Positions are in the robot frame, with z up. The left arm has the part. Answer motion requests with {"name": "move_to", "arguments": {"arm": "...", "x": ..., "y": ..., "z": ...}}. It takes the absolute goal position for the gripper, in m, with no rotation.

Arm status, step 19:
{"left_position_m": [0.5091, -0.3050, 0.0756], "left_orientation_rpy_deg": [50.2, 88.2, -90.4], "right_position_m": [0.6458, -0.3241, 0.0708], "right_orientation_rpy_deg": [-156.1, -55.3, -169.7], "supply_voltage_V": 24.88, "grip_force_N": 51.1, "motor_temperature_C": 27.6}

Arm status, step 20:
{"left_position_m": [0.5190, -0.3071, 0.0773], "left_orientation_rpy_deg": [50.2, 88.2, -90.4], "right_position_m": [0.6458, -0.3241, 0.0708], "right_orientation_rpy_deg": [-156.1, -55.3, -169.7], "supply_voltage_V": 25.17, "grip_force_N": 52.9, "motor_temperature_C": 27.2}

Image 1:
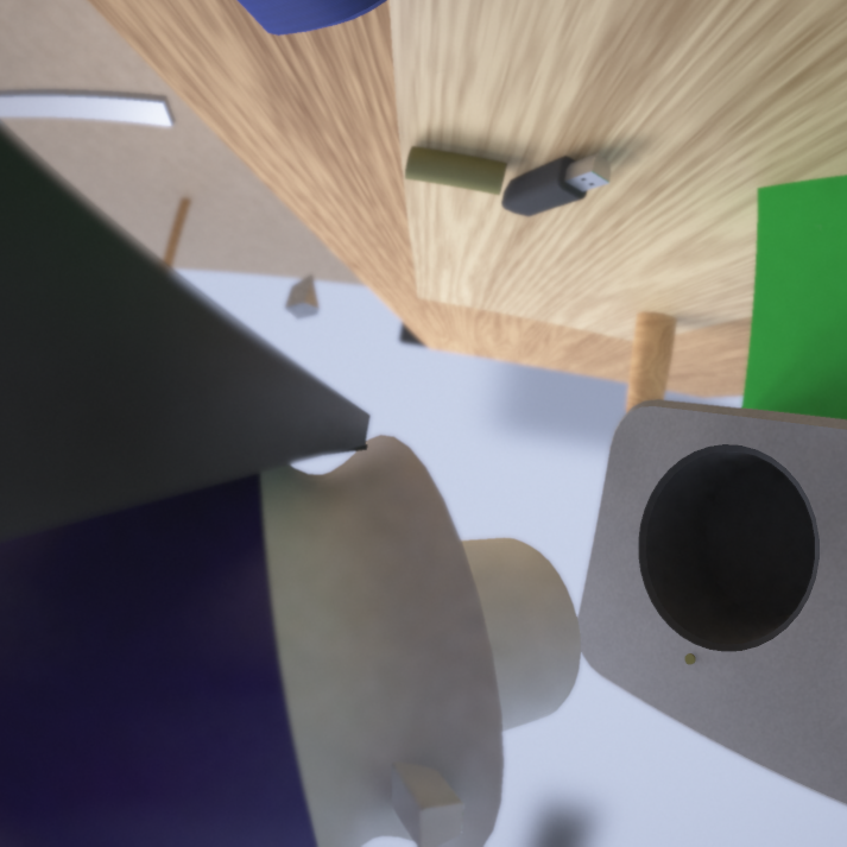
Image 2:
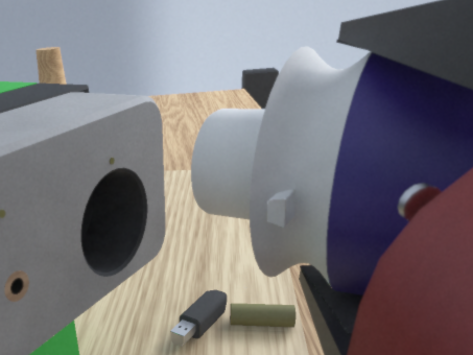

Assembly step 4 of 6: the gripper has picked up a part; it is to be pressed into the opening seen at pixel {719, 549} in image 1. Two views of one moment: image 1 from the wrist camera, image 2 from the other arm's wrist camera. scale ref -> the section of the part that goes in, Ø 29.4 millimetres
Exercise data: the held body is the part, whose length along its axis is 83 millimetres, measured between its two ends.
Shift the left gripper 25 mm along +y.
{"name": "move_to", "arguments": {"arm": "left", "x": 0.5190, "y": -0.2821, "z": 0.0773}}
